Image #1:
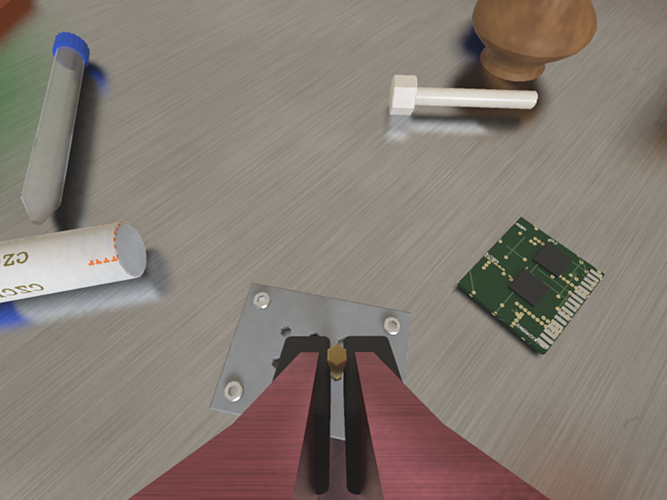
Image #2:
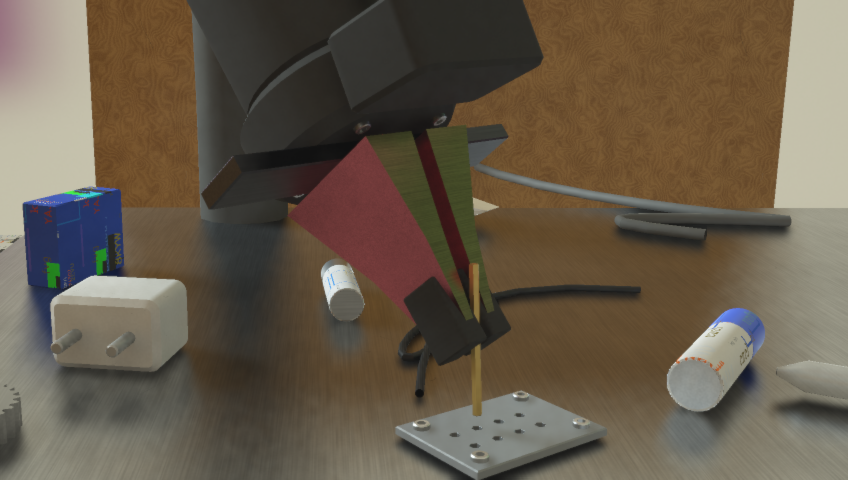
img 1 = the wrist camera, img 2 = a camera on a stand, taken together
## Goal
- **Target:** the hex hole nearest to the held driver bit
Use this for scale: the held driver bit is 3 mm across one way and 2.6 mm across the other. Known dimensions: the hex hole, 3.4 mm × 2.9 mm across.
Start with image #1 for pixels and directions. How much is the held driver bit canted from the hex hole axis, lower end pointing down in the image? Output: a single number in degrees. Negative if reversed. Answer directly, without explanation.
-4
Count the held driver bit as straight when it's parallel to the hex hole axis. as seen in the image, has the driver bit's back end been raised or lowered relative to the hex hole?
it's been lowered.
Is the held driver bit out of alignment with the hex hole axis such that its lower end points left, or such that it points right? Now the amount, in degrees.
0°
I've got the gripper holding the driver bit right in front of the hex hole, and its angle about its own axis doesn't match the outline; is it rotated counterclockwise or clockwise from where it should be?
It's rotated 12° counterclockwise from where it should be.
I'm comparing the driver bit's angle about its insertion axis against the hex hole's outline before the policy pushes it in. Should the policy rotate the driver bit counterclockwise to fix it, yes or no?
No.
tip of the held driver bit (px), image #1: (337, 373)
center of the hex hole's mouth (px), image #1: (336, 375)
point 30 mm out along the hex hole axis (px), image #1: (336, 356)
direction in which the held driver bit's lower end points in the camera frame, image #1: [0.01, 0.39, 0.92]
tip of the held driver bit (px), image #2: (477, 414)
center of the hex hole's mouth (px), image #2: (477, 428)
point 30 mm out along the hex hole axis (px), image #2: (480, 331)
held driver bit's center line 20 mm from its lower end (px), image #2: (475, 349)
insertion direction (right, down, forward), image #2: [-0.02, 0.97, 0.22]
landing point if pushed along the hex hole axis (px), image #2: (476, 428)
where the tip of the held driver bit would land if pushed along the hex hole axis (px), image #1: (337, 375)
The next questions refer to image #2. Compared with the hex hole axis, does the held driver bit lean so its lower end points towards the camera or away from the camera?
towards
